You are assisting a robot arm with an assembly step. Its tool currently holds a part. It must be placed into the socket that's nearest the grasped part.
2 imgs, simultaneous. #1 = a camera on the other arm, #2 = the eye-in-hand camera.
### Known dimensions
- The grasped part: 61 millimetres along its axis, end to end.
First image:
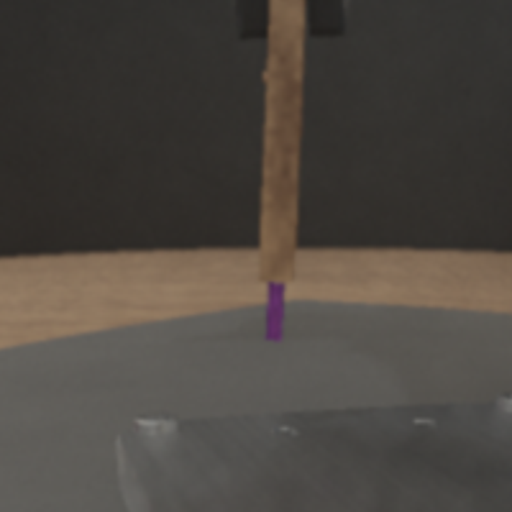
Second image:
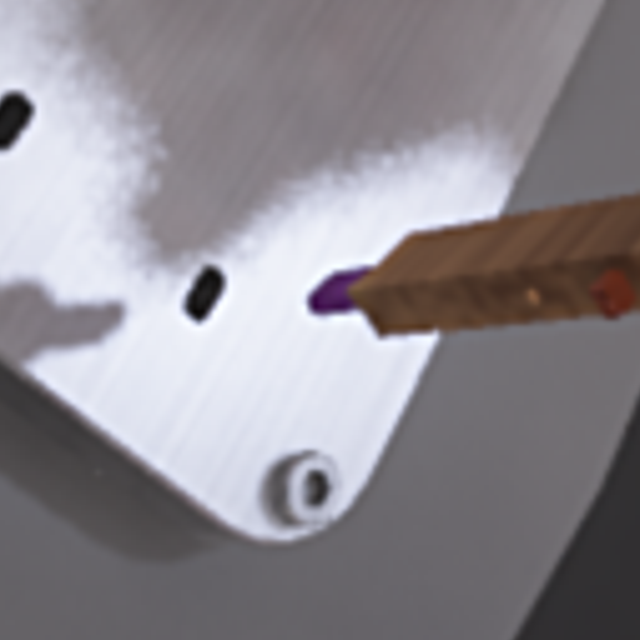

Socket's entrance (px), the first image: [285, 431]
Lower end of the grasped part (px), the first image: [274, 340]
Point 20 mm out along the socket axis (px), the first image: [281, 266]
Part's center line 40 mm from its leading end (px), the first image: [288, 9]
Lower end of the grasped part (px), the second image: [326, 293]
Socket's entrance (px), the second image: [205, 293]
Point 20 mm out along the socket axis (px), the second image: [411, 274]
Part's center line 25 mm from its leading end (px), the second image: [600, 256]
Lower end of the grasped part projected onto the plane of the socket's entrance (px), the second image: [216, 303]
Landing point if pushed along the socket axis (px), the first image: [276, 432]
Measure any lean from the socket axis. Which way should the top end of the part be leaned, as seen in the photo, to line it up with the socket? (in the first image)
Left
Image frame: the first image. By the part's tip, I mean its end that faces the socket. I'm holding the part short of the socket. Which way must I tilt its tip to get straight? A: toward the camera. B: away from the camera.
B
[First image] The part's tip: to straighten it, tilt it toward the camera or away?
Away, by 3°.
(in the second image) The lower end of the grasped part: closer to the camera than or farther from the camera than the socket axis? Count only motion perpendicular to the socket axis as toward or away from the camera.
Farther
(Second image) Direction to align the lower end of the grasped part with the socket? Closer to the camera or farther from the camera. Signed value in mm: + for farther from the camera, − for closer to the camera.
-1
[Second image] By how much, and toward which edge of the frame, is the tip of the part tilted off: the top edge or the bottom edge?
2° toward the bottom edge
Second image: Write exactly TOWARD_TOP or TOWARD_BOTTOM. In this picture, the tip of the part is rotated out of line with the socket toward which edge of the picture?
TOWARD_BOTTOM
